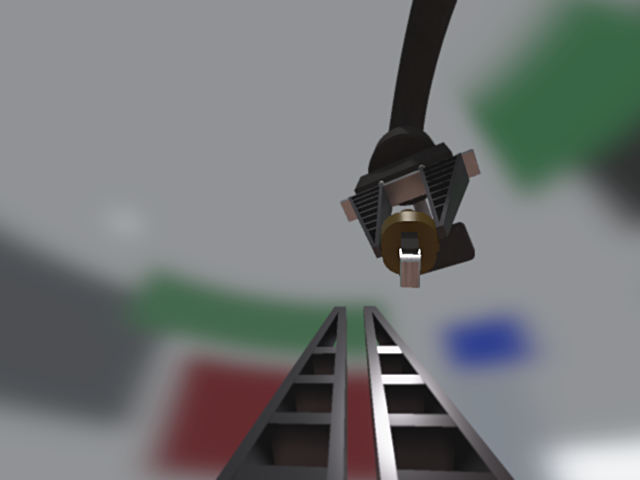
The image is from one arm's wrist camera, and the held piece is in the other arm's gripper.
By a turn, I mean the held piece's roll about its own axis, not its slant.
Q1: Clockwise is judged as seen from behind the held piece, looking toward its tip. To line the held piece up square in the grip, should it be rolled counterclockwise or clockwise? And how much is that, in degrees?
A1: 20 deg clockwise
